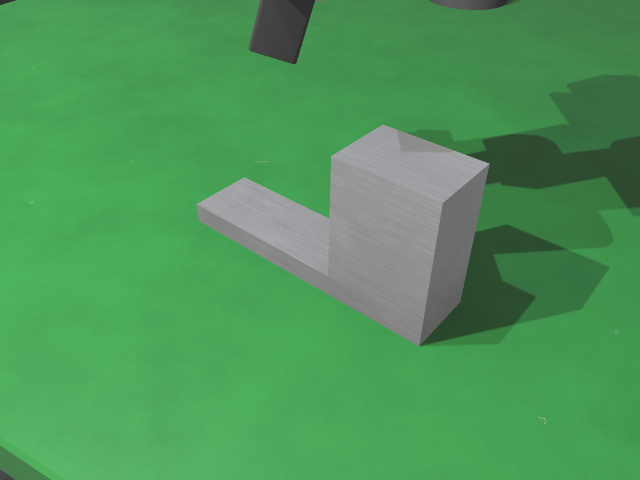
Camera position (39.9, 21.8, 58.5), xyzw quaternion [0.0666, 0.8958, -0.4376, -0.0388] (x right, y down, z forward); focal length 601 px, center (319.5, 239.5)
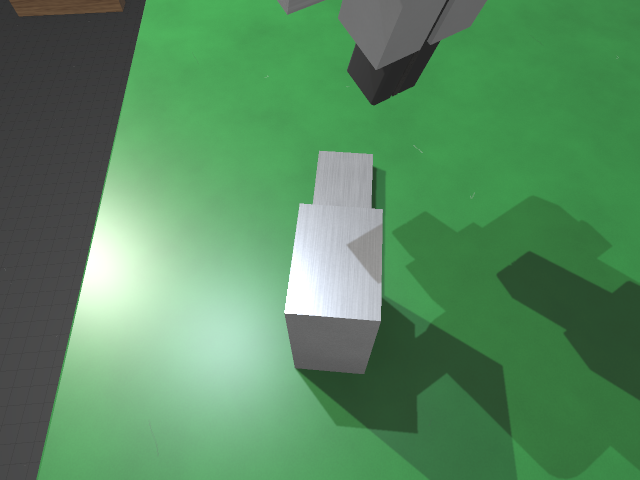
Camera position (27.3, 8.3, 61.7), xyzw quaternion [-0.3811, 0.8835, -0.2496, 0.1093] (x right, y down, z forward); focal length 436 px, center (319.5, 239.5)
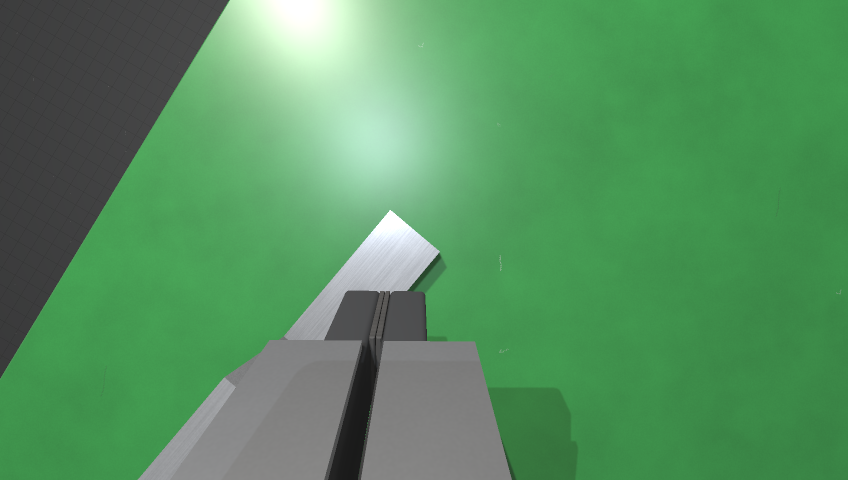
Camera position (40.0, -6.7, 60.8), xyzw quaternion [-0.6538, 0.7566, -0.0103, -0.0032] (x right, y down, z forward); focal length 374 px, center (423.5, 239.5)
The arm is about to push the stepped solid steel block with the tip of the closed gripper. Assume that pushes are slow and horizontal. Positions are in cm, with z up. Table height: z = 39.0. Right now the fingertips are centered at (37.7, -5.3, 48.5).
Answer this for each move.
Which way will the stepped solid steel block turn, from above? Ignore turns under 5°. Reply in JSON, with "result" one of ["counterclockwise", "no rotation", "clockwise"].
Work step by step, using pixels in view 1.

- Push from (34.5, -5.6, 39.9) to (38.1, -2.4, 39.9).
Center of mass: (371, 233)
Path: (336, 195) to (276, 236)
Looking along the push, its line passes 5.1 cm right of the center of mass.
Pushing on the right turns it counterclockwise.
Answer: {"result": "counterclockwise"}
